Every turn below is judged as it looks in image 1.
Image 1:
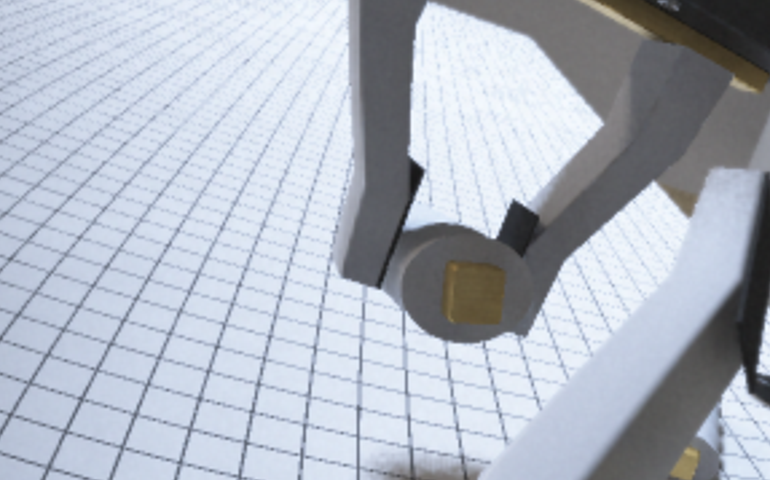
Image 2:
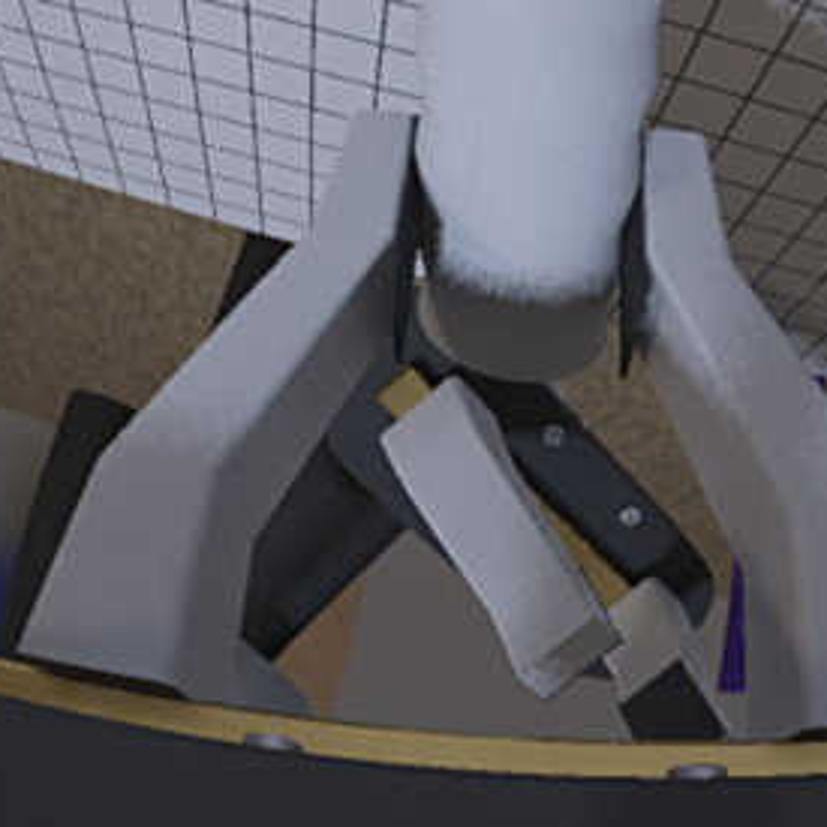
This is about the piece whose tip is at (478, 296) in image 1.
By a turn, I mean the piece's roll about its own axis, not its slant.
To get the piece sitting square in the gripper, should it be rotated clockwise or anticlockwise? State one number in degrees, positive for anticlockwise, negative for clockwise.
-14
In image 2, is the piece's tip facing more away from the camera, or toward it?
Away
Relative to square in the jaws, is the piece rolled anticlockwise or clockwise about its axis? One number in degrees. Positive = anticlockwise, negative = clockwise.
14
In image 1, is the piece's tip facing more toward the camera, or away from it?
Toward
